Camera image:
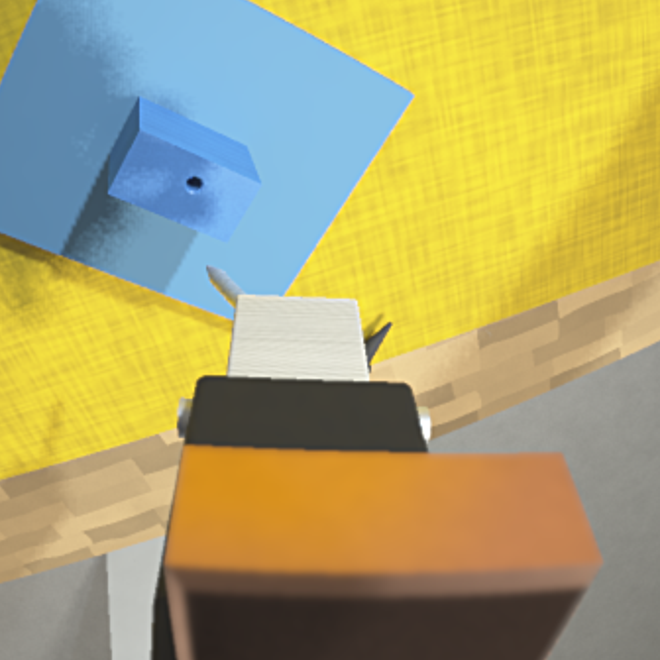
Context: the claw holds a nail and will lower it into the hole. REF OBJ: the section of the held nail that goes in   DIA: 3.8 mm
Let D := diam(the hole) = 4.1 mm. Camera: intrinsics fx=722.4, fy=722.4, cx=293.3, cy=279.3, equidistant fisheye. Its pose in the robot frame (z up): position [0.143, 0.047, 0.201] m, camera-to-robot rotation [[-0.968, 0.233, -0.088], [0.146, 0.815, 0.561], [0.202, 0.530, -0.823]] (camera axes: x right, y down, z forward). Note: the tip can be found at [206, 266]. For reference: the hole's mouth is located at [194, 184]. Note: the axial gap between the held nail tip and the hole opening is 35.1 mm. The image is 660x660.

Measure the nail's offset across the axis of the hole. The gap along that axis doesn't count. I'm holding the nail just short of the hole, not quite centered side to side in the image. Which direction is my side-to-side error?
Leftward.
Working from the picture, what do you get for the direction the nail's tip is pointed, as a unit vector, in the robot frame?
[0.31, 0.00, -0.95]
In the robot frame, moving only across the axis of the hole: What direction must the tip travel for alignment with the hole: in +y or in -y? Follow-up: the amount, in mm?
3 mm -y
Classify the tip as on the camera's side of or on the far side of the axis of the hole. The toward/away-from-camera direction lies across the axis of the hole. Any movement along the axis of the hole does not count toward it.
far side
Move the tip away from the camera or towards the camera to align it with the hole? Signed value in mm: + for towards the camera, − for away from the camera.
3
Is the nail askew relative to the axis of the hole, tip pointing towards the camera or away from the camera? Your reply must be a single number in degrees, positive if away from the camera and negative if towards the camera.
0.6
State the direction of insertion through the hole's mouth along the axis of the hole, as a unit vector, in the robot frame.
[0.00, 0.00, -1.00]
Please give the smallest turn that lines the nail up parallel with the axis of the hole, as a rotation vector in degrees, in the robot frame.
[0, 18, 0]
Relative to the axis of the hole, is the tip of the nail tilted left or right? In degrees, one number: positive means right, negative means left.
-17.9
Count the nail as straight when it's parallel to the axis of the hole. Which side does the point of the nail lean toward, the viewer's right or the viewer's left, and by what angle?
The viewer's left, 17.9°
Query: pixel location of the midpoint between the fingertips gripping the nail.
[293, 351]
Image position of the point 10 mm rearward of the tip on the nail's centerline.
[226, 286]
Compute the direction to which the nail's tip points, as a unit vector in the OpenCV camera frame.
[-0.49, -0.44, 0.75]
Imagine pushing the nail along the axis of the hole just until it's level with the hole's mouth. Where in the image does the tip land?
[193, 196]
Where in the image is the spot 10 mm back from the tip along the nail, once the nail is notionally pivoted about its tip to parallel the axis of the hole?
[211, 291]
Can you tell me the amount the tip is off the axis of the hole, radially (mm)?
3
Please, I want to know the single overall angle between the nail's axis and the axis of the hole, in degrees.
17.9
